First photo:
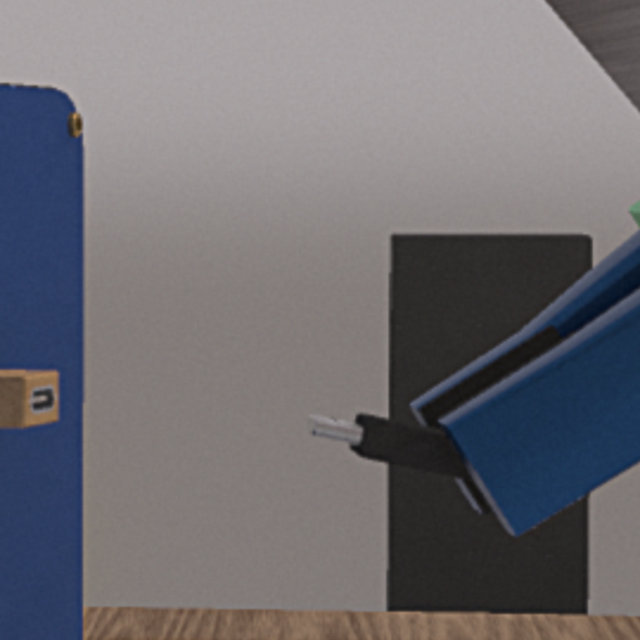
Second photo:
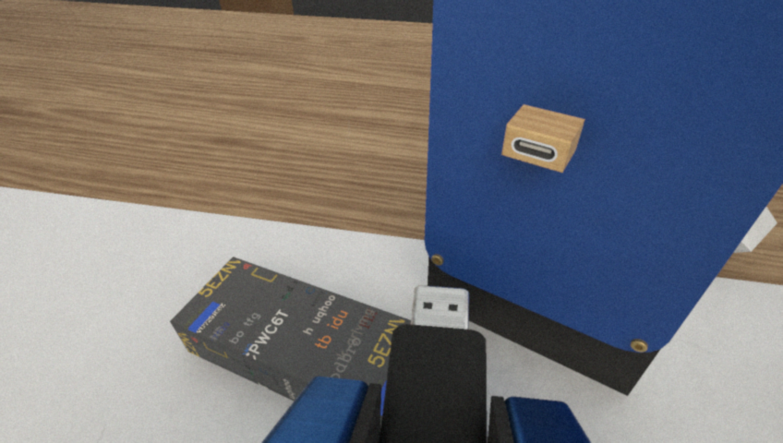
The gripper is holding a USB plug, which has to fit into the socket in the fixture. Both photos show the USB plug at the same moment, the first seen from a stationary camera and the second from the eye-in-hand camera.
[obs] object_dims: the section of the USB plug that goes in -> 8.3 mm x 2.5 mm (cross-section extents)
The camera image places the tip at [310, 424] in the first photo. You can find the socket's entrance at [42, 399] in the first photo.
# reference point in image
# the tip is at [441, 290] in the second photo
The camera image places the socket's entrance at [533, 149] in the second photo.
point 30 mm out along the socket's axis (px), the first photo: [234, 406]
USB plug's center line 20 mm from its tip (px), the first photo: [447, 453]
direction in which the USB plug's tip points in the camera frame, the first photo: [-0.98, -0.21, -0.04]
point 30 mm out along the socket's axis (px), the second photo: [473, 235]
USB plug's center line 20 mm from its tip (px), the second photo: [433, 432]
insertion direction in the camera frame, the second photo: [0.53, -0.57, 0.62]
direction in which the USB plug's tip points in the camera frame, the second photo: [0.12, -0.81, 0.58]
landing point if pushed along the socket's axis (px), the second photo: [532, 158]
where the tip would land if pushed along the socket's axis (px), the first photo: [42, 414]

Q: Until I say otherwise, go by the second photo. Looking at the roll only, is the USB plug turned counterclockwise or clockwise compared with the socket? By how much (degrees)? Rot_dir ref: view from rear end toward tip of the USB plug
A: clockwise, 2 degrees

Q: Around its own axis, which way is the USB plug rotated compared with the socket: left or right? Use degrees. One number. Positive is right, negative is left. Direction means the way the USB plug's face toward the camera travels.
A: +2

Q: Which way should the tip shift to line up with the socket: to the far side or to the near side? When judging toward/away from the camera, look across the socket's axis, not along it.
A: near side

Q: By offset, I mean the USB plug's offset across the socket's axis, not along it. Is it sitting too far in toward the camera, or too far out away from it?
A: Too far out away from it

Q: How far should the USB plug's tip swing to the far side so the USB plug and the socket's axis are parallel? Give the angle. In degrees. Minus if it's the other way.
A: +4

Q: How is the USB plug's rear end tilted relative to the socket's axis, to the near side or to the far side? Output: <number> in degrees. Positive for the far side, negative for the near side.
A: +4
